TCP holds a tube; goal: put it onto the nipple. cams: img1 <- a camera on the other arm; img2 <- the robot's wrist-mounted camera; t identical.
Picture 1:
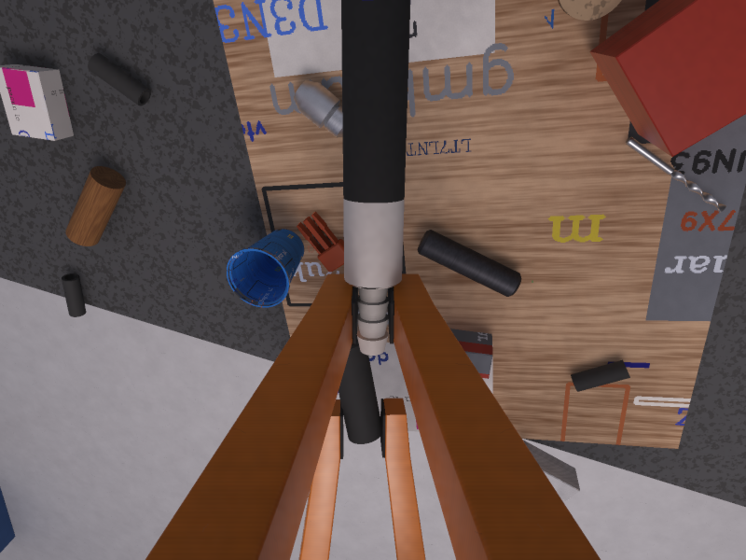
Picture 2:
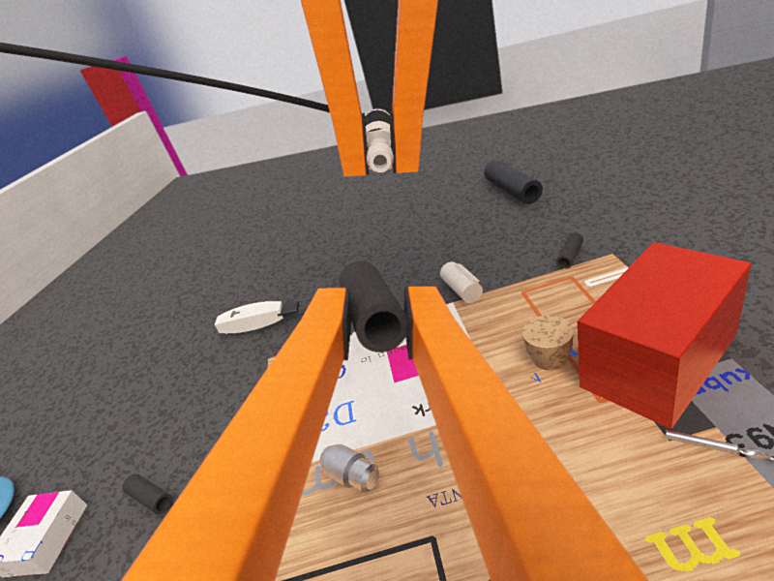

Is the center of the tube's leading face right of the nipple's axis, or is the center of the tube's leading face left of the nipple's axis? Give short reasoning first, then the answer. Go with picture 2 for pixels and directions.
Leading end at [359, 280], nipple at [380, 161]
Gap along the axis ≈ 14.6 mm
Pushed straight on, it lands at [360, 263]
Its miss has a component of 17.5 px left
Scale that way ≈ 3.06 px/mm
Offset = 17.5 / 3.06 = 5.7 mm
=> Left

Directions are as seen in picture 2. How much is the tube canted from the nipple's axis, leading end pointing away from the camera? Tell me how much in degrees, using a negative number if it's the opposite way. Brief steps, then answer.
Leading end at [359, 280]
30 mm back along its center line: [377, 317]
If it were straight, that would be at [356, 328]
The difference has a component of 10.3 px closer to the camera
At about 3.39 px/mm, that's 10.3 / 3.39 = 3.0 mm
Its back end leans asin(3.0 / 30) = 6° that way, so its leading end points farther from the camera
=> 6

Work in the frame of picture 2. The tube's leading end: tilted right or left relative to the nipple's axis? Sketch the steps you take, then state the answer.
Leading end at [359, 280]
30 mm back along its center line: [377, 317]
If it were straight, that would be at [356, 328]
The difference has a component of 20.1 px right
At about 3.87 px/mm, that's 20.1 / 3.87 = 5.2 mm
Its back end leans asin(5.2 / 30) = 10° that way, so its leading end points left
=> Left

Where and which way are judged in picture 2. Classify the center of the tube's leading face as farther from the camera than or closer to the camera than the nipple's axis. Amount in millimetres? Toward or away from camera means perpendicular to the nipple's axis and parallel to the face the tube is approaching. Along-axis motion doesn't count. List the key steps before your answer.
Picture 2: leading end at [359, 280], nipple at [380, 161]
Picture 1: leading end at [347, 341], nipple at [372, 349]
Let g be the gap along the axis, d the offset away from picture 2's camera, and s the offset to the right in picture 2
s ≈ -5.7 mm
In picture 2 it looks 35.7 mm out along the axis: 0.18 g + 0.98 d + 0.1 s = 35.7
In picture 1 it looks -2.7 mm out along the axis: 0.89 g - 0.46 d - 0.04 s = -2.7
Solving: g = 14.5 mm, d = 34.4 mm
=> Farther, 34.4 mm

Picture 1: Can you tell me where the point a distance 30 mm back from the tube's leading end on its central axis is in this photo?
[362, 416]

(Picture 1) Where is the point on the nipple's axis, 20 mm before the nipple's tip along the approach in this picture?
[371, 411]

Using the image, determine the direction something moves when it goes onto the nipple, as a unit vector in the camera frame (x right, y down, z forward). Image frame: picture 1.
[0.01, -0.94, -0.33]

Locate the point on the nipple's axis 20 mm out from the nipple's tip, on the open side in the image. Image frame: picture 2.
[381, 175]

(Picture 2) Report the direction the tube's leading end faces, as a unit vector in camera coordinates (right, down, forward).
[-0.20, -0.33, 0.92]

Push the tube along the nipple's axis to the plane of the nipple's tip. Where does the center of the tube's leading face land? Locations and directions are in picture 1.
[346, 303]

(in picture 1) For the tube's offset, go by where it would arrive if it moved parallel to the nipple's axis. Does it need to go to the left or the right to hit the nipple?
right
